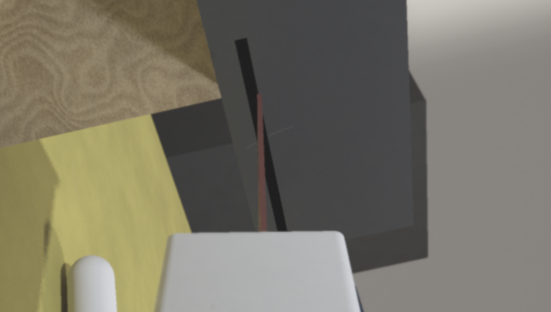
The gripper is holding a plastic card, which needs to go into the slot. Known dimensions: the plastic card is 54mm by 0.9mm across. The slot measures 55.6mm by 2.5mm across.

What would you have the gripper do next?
Swing the plastic card's back end 5° to the right and 9° away from the viewer, pivoting on its tip. Roll it 10° anticlockwise, as seen from its back end. Shift the plastic card 3.4 mm to the right and 9.1 mm toward the viewer. Then slide it straight in.
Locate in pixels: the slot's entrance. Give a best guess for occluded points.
(264, 149)
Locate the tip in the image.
(260, 206)
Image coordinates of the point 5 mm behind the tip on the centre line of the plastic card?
(260, 219)
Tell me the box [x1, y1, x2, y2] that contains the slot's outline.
[234, 37, 288, 236]
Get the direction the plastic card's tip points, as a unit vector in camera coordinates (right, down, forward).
[0.00, -0.56, 0.83]
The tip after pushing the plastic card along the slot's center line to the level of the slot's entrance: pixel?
(255, 183)
